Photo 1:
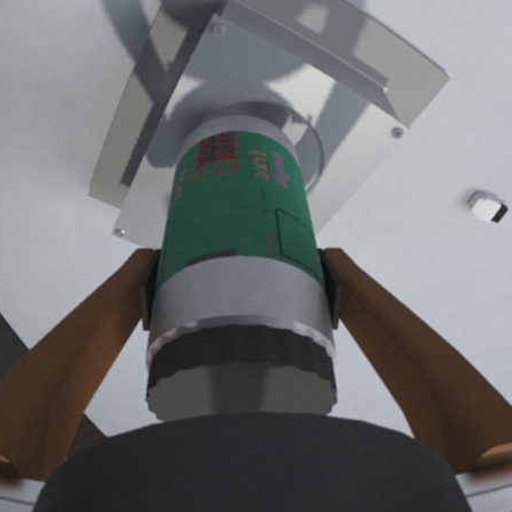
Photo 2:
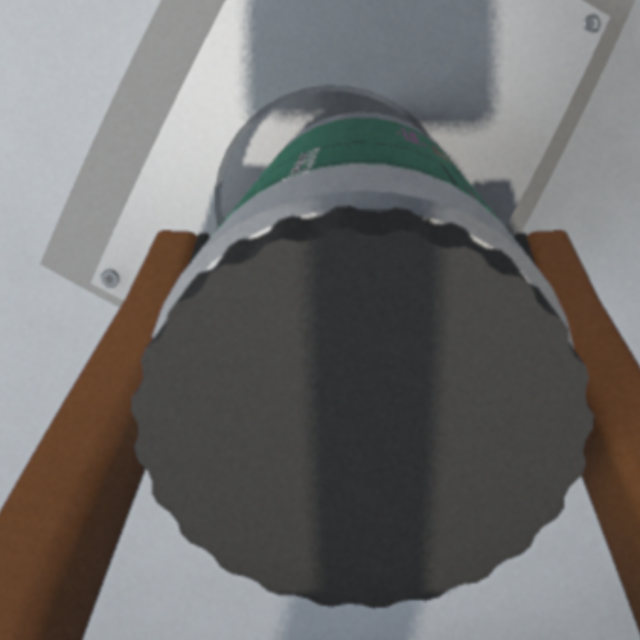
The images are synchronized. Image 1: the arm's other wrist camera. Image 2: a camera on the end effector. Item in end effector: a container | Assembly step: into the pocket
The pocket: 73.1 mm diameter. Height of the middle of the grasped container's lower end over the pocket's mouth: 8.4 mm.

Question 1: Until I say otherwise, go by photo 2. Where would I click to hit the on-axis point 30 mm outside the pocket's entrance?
[338, 227]

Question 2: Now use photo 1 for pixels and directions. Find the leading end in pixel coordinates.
[237, 167]

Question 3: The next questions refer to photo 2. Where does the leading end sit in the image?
[362, 214]

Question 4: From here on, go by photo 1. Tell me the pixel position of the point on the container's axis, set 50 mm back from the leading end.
[238, 229]

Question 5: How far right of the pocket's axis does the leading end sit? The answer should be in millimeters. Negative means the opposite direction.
-9

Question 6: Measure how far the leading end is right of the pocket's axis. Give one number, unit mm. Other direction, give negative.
-9

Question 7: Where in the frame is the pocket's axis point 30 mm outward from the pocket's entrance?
[251, 194]

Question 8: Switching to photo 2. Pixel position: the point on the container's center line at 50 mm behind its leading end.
[362, 261]

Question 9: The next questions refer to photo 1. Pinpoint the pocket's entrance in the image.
[254, 161]

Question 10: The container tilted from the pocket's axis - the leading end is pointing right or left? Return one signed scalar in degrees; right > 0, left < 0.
-5

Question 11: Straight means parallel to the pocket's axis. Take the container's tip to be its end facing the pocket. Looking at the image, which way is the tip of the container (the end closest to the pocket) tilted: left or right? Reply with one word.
left

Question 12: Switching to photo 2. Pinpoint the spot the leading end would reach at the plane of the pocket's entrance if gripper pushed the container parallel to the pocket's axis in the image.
[359, 208]

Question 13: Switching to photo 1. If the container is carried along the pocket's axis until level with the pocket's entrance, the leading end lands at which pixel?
[238, 158]

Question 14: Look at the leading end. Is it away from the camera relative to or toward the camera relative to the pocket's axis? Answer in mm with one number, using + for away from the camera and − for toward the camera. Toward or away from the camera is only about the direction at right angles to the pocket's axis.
-1

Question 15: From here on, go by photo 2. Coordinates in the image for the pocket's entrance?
[332, 203]
